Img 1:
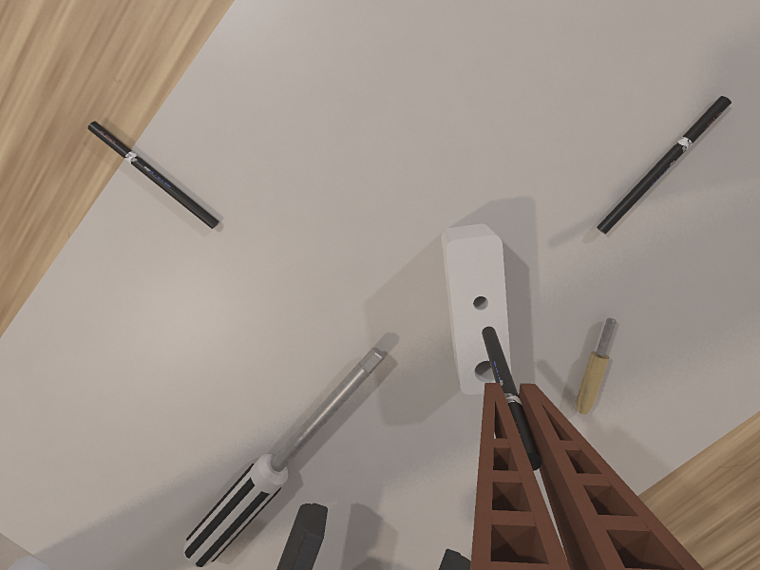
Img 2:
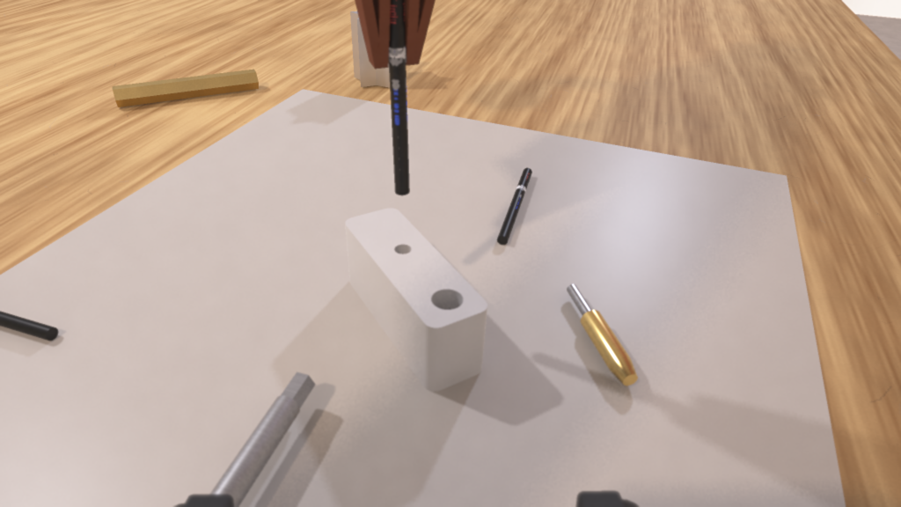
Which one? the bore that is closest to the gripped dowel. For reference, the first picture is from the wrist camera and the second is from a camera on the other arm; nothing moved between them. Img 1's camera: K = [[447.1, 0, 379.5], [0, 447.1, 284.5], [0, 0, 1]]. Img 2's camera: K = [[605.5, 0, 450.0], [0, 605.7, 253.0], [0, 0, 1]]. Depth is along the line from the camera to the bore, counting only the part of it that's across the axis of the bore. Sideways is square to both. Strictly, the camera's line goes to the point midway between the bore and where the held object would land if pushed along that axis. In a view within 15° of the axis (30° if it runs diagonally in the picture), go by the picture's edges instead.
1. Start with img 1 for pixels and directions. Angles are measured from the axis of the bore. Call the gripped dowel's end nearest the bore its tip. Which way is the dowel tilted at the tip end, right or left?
Right
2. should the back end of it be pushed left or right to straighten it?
right
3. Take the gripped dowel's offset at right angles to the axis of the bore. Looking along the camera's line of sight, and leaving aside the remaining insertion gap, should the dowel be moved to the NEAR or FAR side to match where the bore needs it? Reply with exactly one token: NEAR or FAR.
NEAR
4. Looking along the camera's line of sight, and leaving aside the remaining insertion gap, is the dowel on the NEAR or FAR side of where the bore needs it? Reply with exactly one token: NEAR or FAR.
FAR
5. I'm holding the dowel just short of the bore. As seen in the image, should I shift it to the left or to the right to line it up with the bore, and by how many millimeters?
To the right, 1.7 mm
